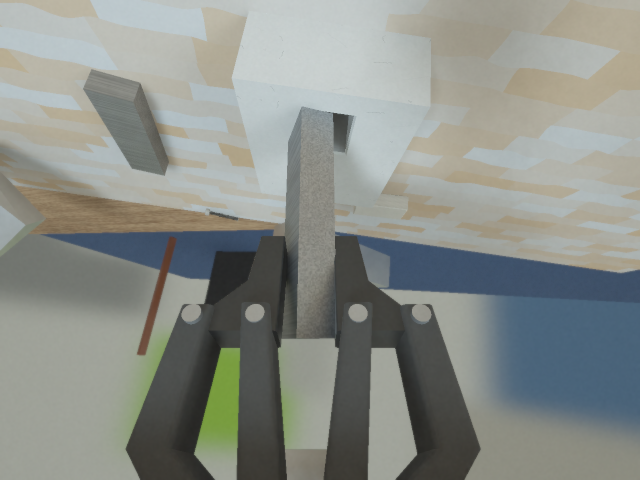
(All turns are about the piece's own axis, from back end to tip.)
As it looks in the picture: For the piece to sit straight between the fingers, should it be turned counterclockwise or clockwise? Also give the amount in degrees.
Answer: Counterclockwise, 18.4 degrees
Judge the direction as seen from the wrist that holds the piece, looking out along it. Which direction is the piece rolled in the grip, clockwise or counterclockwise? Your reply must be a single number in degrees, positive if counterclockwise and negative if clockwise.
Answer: -18.4
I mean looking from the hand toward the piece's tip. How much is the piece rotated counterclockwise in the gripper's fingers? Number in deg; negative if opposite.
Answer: -18.4
